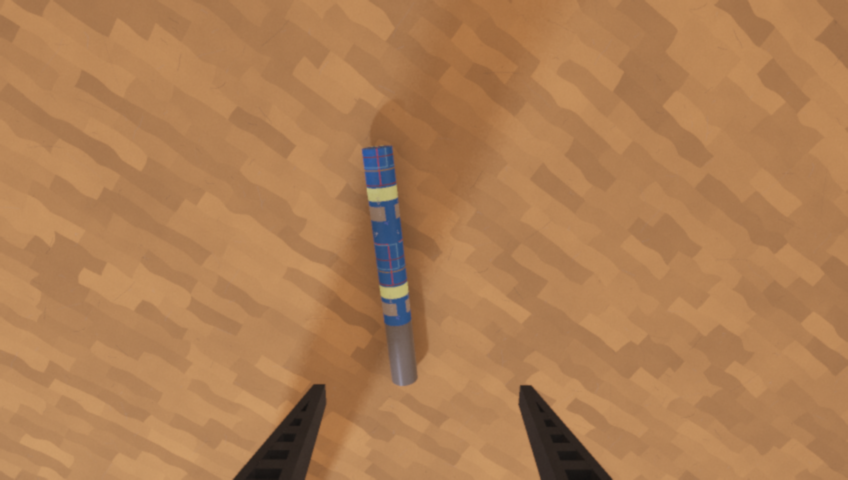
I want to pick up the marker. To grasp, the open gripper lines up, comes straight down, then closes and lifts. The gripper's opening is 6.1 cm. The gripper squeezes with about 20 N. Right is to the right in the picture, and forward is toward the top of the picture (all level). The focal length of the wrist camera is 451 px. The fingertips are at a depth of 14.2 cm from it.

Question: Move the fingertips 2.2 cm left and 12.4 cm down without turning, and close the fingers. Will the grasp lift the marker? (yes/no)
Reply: yes
